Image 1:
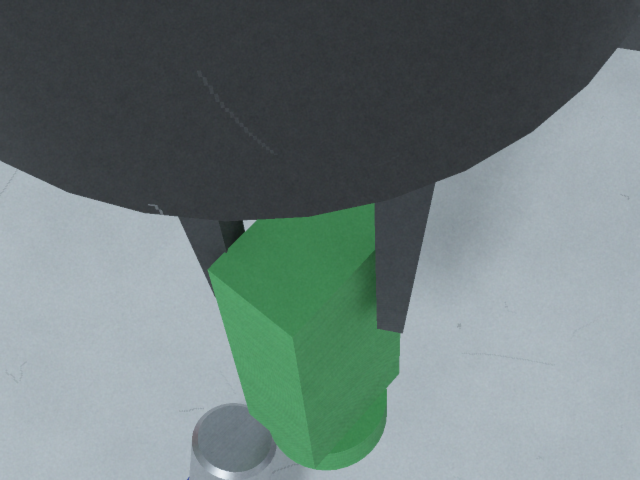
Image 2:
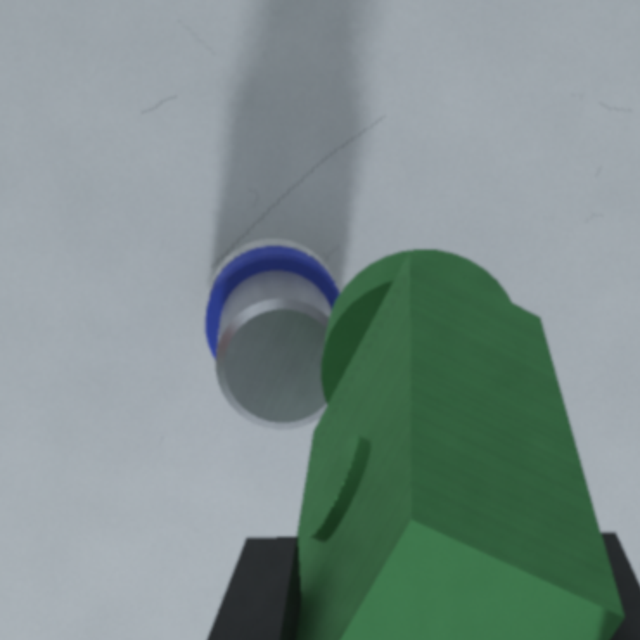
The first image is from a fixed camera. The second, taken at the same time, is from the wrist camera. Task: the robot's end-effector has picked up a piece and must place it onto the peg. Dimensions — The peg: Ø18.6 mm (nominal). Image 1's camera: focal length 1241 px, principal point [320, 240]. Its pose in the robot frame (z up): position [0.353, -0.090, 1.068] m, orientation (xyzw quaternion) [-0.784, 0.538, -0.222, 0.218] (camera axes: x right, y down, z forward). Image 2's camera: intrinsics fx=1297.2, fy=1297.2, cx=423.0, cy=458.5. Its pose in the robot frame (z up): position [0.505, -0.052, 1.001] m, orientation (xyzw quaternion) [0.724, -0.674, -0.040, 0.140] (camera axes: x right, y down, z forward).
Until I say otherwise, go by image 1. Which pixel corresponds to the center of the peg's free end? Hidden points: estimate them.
[234, 438]
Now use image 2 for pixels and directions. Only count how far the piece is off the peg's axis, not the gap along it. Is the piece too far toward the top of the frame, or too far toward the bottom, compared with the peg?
Too far toward the top
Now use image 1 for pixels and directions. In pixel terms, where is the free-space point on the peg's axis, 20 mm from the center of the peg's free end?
[240, 394]
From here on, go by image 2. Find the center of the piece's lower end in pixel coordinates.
[423, 342]
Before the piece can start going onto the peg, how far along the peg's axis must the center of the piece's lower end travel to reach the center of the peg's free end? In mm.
12.8 mm
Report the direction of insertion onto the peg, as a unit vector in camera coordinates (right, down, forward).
[-0.13, -0.26, 0.96]
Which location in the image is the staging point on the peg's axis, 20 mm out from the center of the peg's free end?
[287, 396]
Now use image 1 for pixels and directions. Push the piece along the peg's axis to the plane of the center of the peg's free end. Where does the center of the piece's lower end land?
[320, 439]
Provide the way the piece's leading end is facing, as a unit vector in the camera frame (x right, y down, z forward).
[0.05, 0.46, 0.89]
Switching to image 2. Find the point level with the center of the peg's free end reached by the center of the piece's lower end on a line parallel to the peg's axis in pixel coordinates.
[411, 327]
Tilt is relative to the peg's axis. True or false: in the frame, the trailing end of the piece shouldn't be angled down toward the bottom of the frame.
True
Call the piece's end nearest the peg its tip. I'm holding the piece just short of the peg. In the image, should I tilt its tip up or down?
Down
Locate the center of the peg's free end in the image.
[282, 366]
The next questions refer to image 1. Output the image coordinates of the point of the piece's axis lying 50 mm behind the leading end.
[315, 317]
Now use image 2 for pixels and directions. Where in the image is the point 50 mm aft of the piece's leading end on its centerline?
[429, 525]
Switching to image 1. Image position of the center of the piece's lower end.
[327, 412]
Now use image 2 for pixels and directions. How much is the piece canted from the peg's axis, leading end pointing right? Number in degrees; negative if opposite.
7
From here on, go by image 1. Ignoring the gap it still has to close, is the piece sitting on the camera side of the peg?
No
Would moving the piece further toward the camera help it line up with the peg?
Yes
